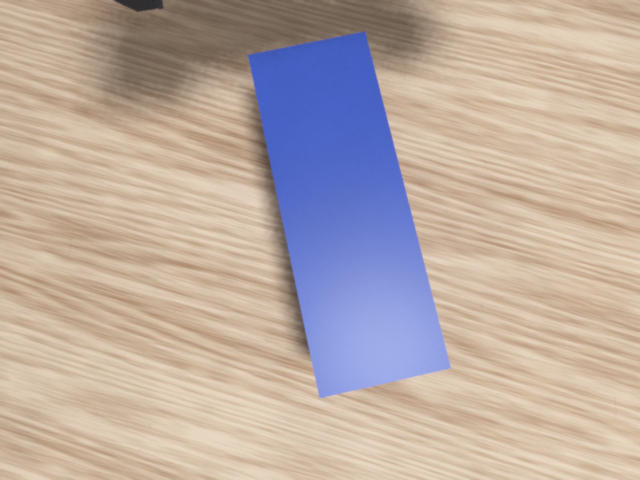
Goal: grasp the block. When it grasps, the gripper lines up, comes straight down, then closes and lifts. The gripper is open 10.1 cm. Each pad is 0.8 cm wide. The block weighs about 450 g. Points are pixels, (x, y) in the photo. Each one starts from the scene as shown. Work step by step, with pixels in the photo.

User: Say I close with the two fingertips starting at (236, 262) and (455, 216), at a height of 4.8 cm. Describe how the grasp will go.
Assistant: Way in: clear.
The fingers overlap it by 2.1 cm from their tips.
Width at the pads: 5.0 cm
Once gripped, the pads press on it head-on.
Weight: about 450 g
Center of mass: (339, 219), 1.2 cm horizontally from the middle of where it's gripped
The pads can hold that.
Answer: It's held firmly, and lifts cleanly.

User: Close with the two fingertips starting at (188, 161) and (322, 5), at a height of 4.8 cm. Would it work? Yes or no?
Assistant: Way in: clear.
The fingers overlap it by 2.1 cm from their tips.
They meet a corner or a slope.
That's too steep for friction to hold.
Answer: No

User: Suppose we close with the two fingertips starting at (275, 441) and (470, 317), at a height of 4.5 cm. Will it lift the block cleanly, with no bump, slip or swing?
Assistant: Way in: clear.
The fingers overlap it by 2.4 cm from their tips.
They meet a corner or a slope.
That's too steep for friction to hold.
Answer: No.
